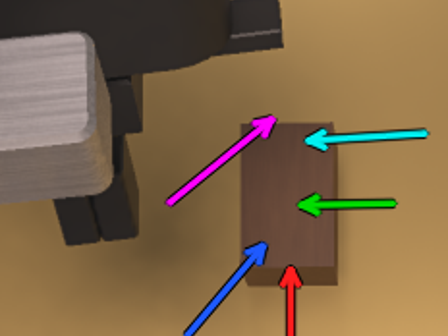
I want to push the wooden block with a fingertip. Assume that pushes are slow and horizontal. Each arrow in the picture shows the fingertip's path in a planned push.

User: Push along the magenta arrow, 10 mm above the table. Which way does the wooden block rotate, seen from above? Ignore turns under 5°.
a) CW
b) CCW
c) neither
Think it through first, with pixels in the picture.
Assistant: The push goes from (169, 202) to (271, 119).
In the picture, it goes mostly right.
The center of mass is at (290, 205).
The push's line passes above the center of mass.
Pushing right, above the center of mass, turns it clockwise.
Answer: a
